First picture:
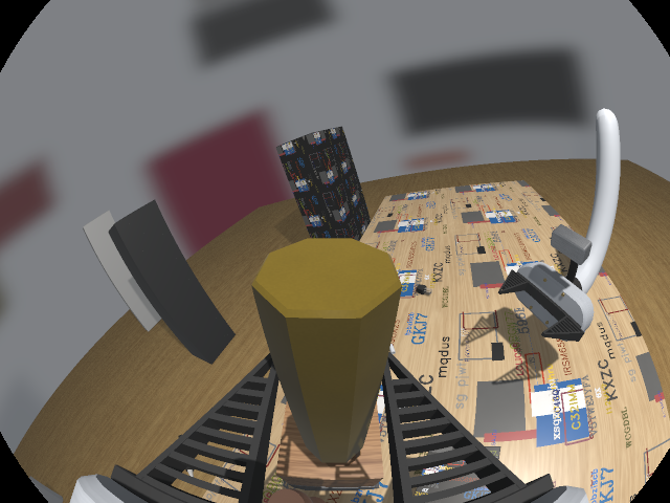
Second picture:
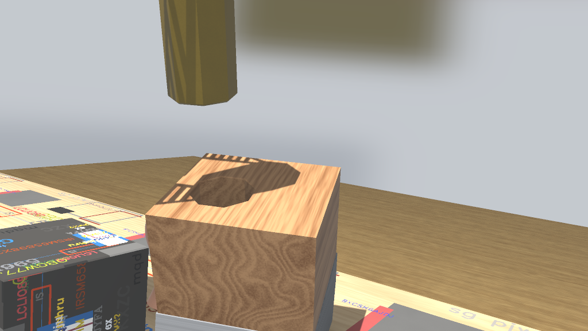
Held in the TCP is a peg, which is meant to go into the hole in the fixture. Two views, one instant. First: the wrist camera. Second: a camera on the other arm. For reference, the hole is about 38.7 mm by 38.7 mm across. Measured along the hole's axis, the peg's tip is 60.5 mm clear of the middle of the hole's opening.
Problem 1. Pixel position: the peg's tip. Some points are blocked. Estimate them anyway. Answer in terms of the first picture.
[334, 438]
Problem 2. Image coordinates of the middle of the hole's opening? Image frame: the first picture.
[338, 447]
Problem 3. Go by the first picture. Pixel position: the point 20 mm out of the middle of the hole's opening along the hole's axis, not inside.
[338, 441]
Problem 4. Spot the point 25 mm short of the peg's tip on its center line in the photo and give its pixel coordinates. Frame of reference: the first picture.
[333, 427]
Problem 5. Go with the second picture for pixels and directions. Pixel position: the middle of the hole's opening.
[222, 190]
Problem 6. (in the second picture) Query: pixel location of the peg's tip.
[203, 96]
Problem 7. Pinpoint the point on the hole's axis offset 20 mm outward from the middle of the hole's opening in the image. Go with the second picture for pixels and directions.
[221, 161]
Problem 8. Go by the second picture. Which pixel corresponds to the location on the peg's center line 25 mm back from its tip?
[200, 54]
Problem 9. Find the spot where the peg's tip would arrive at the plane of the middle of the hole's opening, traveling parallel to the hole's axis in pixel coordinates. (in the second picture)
[209, 187]
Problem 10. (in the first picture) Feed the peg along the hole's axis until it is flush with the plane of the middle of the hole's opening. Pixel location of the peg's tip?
[335, 457]
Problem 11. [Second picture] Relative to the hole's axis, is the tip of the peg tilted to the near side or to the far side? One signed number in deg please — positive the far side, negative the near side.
0.0
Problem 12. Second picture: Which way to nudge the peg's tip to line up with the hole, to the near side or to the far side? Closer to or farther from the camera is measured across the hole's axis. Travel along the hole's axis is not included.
near side
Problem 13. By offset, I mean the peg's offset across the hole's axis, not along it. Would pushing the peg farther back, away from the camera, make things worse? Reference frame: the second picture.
Yes
